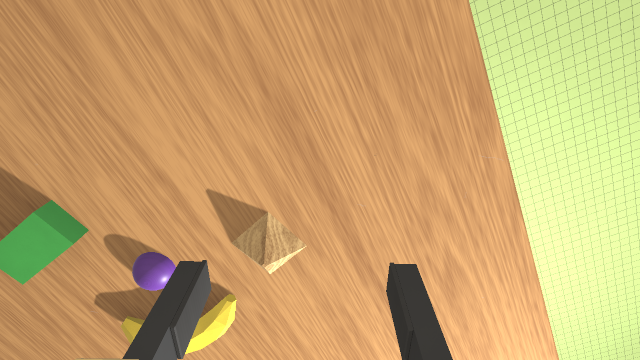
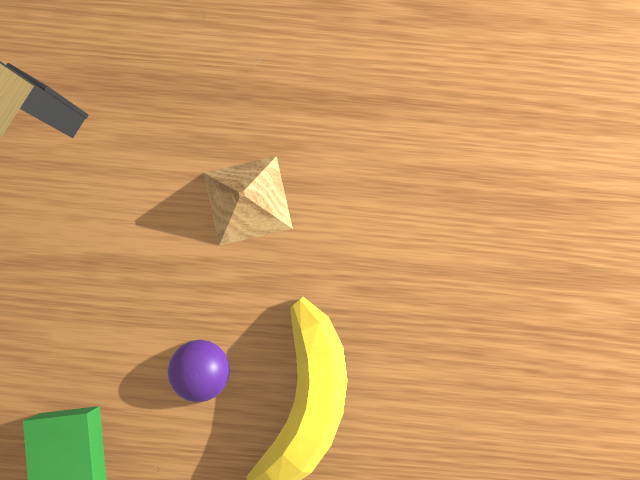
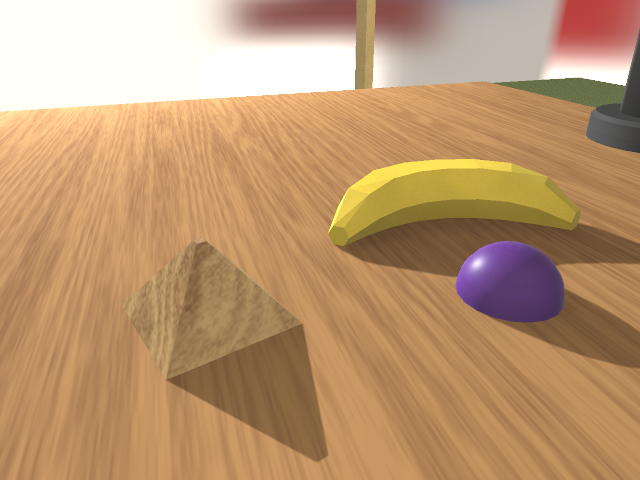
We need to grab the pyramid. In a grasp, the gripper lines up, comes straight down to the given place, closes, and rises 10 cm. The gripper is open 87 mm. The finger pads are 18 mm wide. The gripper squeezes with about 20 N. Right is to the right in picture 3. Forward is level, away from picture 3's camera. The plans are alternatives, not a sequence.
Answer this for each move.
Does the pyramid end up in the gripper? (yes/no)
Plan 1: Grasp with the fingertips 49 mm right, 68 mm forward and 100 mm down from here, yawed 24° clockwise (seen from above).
no
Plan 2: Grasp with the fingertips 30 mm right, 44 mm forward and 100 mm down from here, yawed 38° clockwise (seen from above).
no
